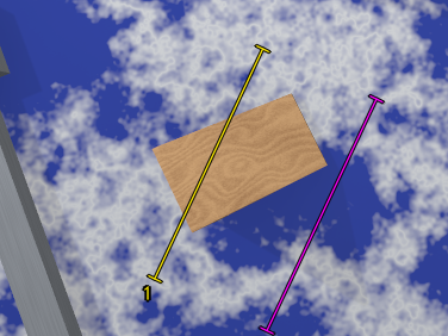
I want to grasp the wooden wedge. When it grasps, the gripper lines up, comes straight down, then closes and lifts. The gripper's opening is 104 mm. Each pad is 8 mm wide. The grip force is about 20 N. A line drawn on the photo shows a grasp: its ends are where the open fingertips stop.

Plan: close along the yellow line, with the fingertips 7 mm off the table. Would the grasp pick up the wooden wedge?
No
